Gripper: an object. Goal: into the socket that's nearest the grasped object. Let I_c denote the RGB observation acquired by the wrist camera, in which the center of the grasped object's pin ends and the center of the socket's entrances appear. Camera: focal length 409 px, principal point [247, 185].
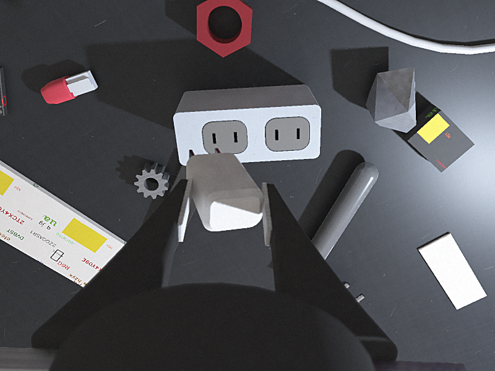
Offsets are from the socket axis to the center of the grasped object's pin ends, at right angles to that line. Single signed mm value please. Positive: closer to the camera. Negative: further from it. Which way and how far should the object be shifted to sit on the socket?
-7.0
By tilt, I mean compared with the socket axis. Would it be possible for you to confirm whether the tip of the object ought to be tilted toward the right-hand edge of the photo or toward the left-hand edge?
It ought to be tilted toward the right-hand edge.
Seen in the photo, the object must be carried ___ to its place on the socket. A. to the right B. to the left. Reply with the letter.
A
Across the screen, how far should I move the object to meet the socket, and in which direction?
10.2 mm to the right
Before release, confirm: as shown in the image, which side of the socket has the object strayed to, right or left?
Left
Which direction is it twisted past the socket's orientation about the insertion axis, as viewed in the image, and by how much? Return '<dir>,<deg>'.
clockwise,7.2
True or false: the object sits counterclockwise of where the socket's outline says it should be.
False.
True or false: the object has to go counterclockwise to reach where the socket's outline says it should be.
True.
